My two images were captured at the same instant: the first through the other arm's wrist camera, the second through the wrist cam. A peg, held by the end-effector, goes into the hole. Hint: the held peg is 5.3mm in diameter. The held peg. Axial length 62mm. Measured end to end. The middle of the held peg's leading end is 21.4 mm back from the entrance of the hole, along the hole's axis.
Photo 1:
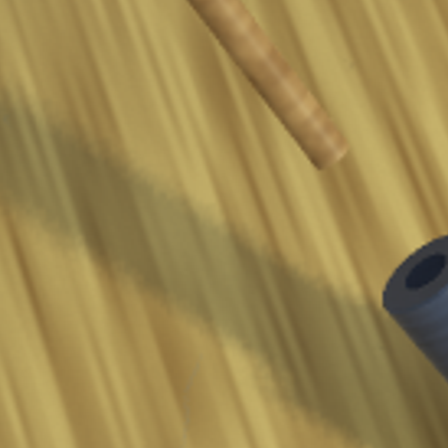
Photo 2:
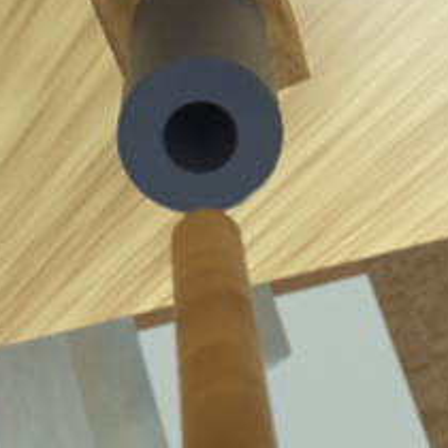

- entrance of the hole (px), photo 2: [200, 137]
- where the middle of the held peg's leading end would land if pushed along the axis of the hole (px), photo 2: [203, 137]
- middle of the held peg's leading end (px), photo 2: [206, 242]
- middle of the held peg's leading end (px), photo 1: [332, 155]
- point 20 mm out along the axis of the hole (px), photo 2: [202, 235]
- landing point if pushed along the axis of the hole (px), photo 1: [427, 269]
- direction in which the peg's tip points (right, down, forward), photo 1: [0.60, 0.72, 0.34]
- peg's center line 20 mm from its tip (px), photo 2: [223, 393]
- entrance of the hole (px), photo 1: [425, 271]
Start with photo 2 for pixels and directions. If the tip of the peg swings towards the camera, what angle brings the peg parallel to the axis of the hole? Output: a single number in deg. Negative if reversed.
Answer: -1
